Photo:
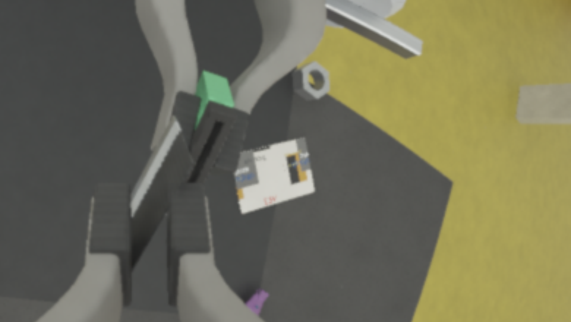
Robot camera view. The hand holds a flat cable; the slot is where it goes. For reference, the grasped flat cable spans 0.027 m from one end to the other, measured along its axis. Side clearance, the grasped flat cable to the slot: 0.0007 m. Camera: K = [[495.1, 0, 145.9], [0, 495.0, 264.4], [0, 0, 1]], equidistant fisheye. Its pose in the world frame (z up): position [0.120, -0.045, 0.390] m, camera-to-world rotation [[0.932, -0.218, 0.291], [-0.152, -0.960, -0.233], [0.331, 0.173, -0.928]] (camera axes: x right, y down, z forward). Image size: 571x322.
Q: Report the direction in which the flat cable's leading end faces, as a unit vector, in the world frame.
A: [0.29, 0.37, -0.88]
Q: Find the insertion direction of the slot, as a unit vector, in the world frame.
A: [0.37, 0.53, -0.76]
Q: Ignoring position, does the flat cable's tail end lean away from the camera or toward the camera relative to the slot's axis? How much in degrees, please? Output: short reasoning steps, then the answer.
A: If it were straight, the flat cable would be seen about 35° from end-on
It's seen about 24° from end-on
Its tail end leans 35 - 24 = 11° toward the camera, so its leading end points away from the camera
Answer: Toward, 11 degrees
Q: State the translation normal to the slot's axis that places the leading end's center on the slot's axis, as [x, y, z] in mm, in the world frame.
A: [12.2, -6.7, 1.3]
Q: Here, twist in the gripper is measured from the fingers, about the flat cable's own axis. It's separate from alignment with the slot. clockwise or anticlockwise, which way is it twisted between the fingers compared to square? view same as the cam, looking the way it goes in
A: clockwise
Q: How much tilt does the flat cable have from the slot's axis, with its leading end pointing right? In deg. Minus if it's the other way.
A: -6
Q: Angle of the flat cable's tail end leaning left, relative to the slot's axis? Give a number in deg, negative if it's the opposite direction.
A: -6
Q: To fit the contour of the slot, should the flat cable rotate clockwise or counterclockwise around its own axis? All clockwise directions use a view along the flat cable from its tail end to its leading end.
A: Counterclockwise
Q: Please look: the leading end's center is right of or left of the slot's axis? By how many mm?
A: Left, 12.4 mm
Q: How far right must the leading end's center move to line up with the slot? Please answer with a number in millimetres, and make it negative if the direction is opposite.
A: +12.4
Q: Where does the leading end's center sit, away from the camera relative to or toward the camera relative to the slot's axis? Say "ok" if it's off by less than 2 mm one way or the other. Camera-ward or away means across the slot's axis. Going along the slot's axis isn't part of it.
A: Toward
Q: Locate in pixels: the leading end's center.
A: [146, 168]
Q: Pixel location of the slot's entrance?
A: [197, 169]
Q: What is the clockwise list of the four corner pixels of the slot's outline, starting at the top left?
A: [216, 120], [224, 123], [180, 212], [173, 210]
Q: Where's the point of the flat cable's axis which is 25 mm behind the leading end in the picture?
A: [155, 221]
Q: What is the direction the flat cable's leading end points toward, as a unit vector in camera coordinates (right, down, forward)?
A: [-0.07, -0.57, 0.82]
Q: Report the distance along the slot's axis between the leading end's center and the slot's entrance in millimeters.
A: 7.8 mm
